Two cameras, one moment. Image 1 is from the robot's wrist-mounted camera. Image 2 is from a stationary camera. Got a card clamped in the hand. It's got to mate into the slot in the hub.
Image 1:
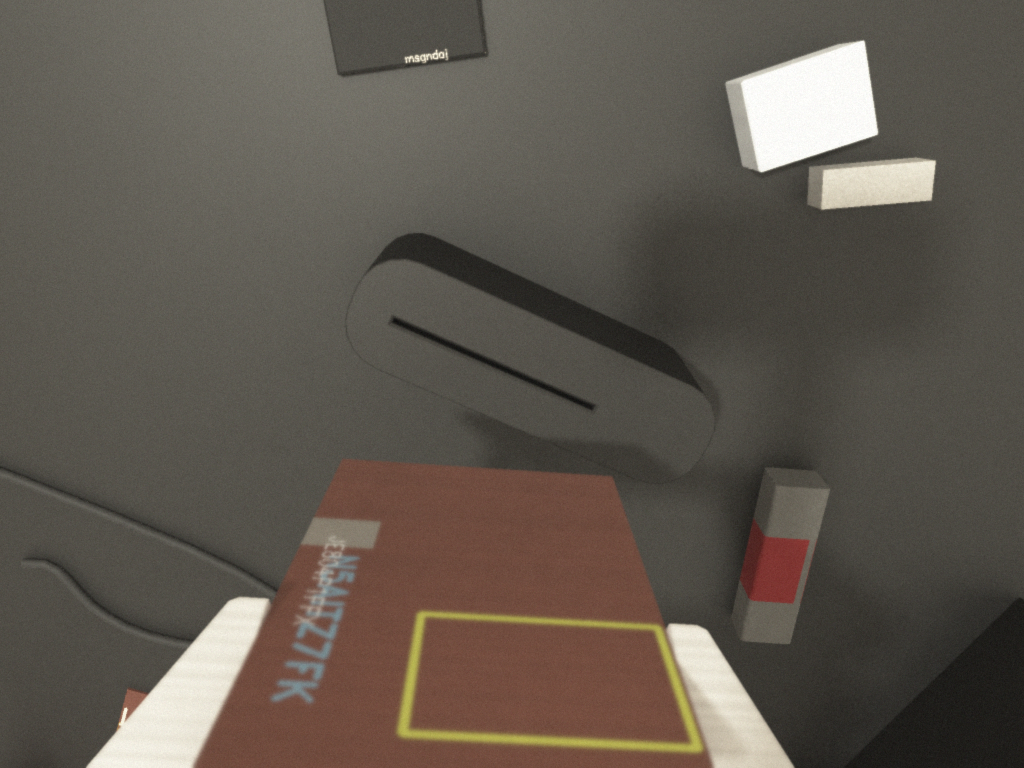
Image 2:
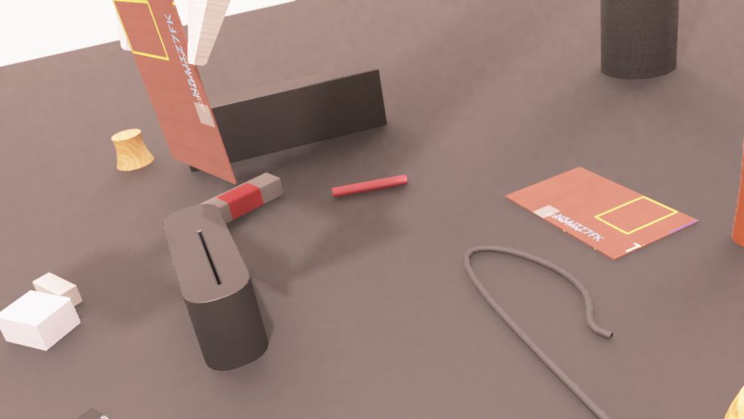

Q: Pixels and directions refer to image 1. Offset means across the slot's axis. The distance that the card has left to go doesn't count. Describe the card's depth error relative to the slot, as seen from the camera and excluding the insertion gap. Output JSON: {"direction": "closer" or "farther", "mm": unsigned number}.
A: {"direction": "farther", "mm": 7.9}

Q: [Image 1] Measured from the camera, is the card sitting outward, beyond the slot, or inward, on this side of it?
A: Outward

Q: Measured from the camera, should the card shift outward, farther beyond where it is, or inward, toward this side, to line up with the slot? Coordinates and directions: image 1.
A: Inward

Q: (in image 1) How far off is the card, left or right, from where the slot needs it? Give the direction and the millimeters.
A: 2.5 mm left

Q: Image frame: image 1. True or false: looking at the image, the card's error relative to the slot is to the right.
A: False

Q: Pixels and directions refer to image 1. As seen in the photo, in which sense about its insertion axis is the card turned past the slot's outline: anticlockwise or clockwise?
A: anticlockwise

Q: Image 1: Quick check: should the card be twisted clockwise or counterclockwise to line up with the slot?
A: clockwise

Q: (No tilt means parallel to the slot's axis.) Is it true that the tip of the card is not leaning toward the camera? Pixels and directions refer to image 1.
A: Yes
